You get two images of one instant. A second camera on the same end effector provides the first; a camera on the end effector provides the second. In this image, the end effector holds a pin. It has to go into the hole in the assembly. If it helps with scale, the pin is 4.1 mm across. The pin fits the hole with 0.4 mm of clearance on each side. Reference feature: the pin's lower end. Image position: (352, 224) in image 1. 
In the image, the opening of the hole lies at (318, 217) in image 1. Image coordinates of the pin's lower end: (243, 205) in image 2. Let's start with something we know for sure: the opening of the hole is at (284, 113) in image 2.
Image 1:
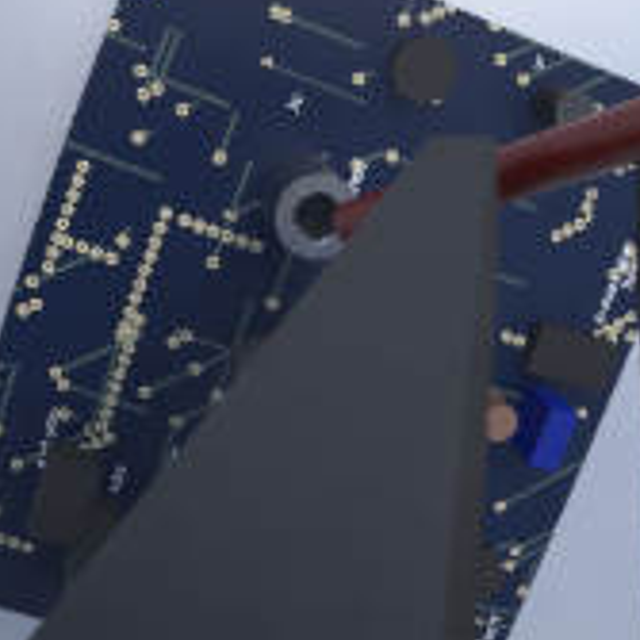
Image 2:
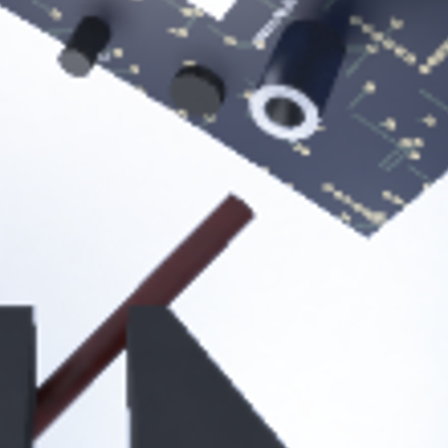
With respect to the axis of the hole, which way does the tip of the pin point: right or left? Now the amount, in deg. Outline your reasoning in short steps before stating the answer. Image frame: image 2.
Tip at (243, 205)
30 mm back along its center line: (57, 392)
If it were straight, that would be at (151, 415)
The difference has a component of 99.1 px left
At about 9.4 px/mm, that's 99.1 / 9.4 = 10.5 mm
Its back end leans asin(10.5 / 30) = 20° that way, so its tip points right
Final answer: 20° right
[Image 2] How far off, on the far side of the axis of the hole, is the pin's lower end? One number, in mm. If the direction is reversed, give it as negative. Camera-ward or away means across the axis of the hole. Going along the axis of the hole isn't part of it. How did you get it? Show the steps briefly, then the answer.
Image 2: tip at (243, 205), hole at (284, 113)
Image 1: tip at (352, 224), hole at (318, 217)
Let g be the gap along the axis, d the offset away from image 2's camera, and s the offset to the right in image 2
s ≈ -0.1 mm
In image 2 it looks 11.5 mm out along the axis: 0.71 g + 0.7 d = 11.5
In image 1 it looks 2.3 mm out along the axis: 0.29 g - 0.68 d - 0.67 s = 2.3
Solving: g = 13.7 mm, d = 2.6 mm
Final answer: 2.6
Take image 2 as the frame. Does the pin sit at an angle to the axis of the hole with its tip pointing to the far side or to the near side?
near side
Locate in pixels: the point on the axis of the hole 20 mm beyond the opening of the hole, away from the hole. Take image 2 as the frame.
(232, 232)
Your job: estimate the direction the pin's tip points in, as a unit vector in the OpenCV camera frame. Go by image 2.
[0.70, -0.71, 0.03]
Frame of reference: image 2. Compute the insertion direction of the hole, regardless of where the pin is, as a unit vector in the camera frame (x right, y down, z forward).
[0.38, -0.78, 0.50]
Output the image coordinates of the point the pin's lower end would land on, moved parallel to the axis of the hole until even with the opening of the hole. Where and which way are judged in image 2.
(277, 126)
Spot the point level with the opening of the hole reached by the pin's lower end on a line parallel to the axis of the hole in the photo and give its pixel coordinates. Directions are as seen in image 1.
(323, 191)
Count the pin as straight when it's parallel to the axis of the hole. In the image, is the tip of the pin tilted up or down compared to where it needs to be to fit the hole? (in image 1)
down
